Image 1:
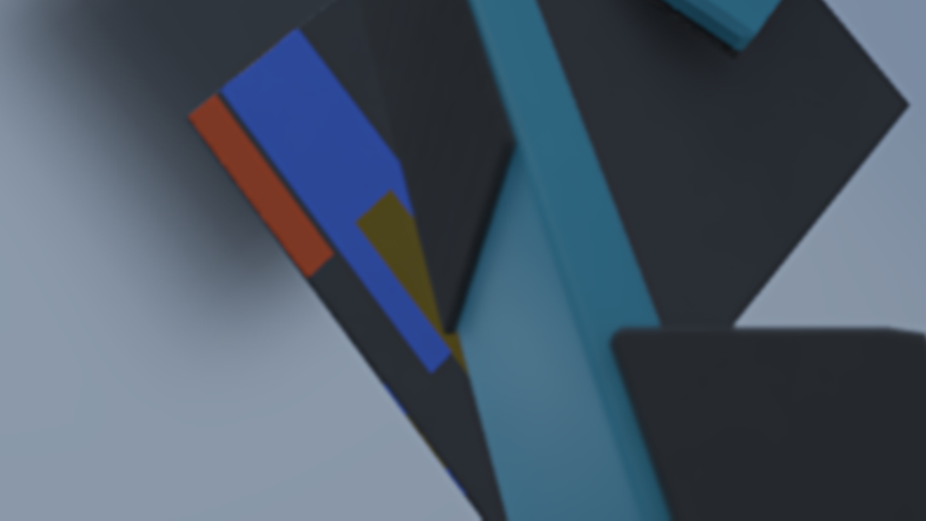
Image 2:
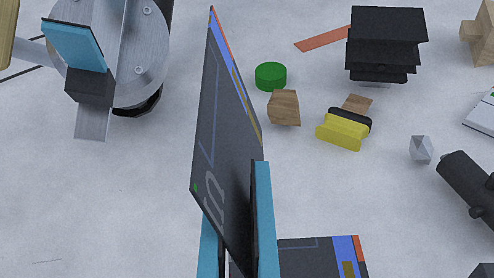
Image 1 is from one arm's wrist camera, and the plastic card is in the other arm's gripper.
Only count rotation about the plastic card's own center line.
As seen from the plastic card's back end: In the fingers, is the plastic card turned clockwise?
No
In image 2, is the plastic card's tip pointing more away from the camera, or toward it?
Away
